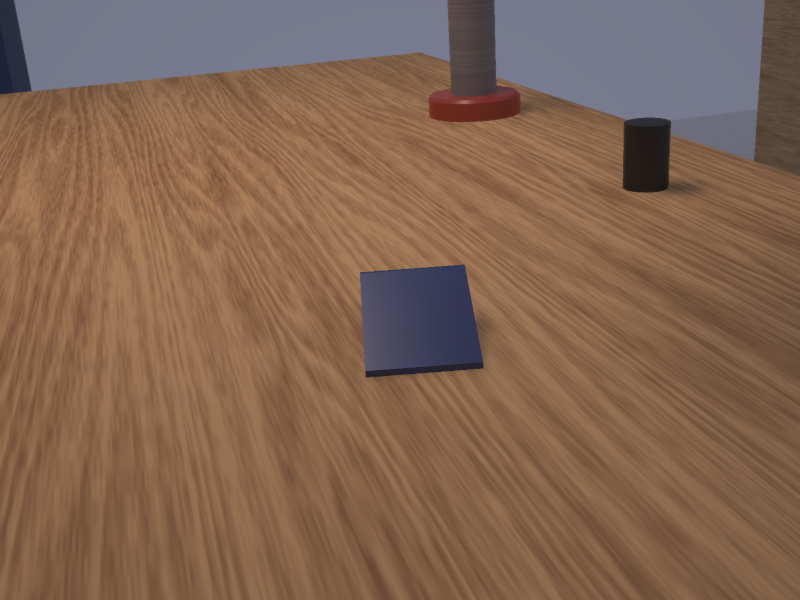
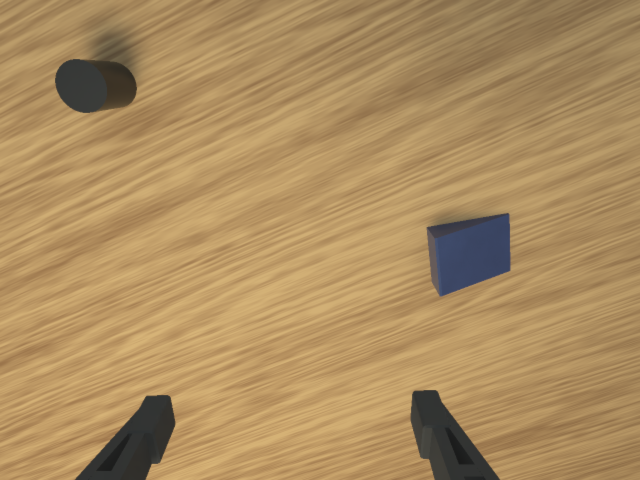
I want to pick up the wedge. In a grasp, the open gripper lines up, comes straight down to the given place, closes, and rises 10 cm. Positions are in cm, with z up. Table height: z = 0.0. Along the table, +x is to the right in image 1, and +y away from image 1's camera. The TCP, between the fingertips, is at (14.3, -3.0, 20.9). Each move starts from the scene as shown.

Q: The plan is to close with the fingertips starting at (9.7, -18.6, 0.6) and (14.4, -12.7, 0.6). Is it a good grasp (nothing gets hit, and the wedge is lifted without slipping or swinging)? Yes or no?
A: No

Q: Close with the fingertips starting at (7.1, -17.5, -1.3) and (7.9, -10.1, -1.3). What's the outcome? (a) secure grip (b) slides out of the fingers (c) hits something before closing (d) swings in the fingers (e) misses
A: c

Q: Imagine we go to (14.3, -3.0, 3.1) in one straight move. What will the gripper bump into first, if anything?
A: Nothing
